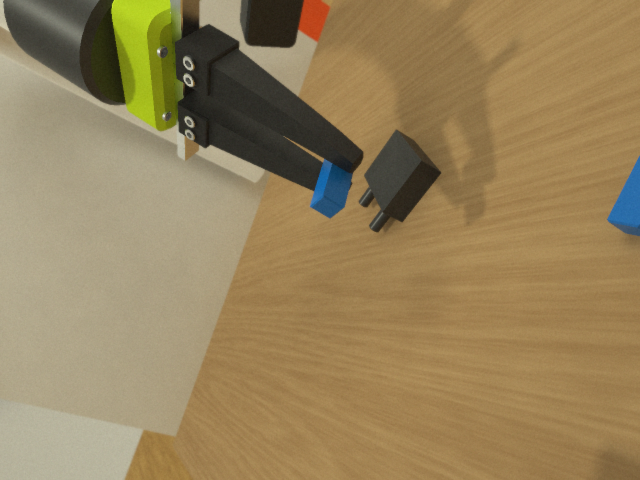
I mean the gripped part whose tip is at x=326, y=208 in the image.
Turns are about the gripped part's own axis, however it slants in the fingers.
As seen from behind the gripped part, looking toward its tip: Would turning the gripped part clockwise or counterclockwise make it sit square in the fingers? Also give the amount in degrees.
clockwise, 20°

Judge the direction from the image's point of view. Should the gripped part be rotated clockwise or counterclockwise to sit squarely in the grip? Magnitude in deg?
counterclockwise, 20°

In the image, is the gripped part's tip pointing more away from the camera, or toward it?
toward
